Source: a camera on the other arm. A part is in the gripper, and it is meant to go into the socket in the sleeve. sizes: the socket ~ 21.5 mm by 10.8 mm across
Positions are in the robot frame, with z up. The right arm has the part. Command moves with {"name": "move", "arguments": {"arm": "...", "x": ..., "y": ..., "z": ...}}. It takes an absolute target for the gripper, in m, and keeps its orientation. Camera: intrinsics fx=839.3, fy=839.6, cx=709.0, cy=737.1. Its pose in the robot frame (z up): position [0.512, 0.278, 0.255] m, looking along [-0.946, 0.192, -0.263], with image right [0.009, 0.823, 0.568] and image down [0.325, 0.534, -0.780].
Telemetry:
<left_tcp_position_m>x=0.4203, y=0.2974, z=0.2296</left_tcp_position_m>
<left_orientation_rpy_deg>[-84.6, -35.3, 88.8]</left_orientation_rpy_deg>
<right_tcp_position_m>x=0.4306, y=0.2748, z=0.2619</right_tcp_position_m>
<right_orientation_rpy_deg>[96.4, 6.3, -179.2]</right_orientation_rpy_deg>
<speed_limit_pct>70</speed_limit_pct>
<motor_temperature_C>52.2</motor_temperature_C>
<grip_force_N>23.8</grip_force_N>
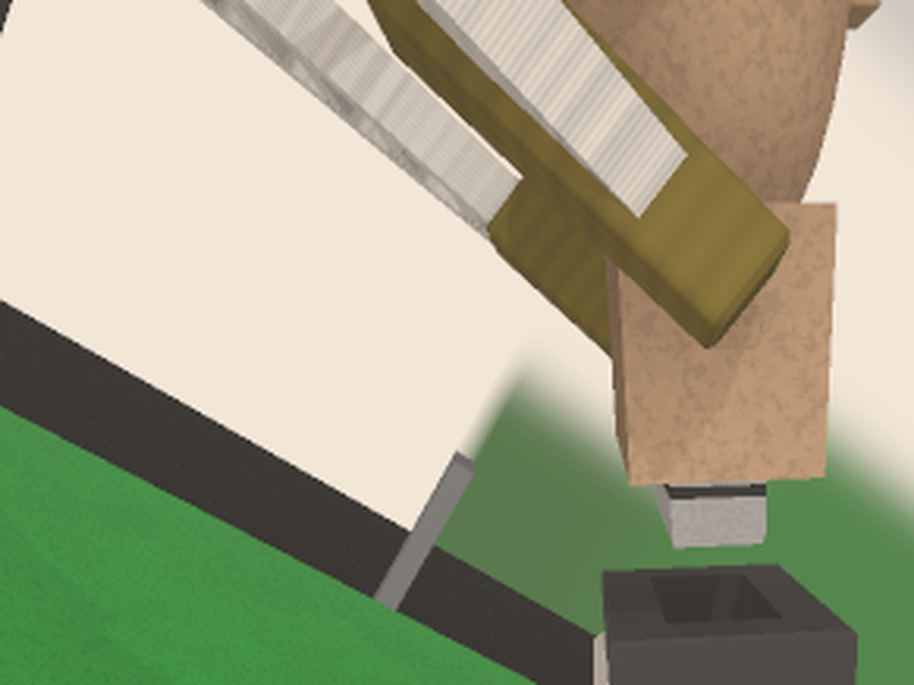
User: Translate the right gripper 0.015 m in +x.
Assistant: {"name": "move", "arguments": {"arm": "right", "x": 0.4456, "y": 0.2748, "z": 0.2619}}
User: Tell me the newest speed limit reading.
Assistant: 70%
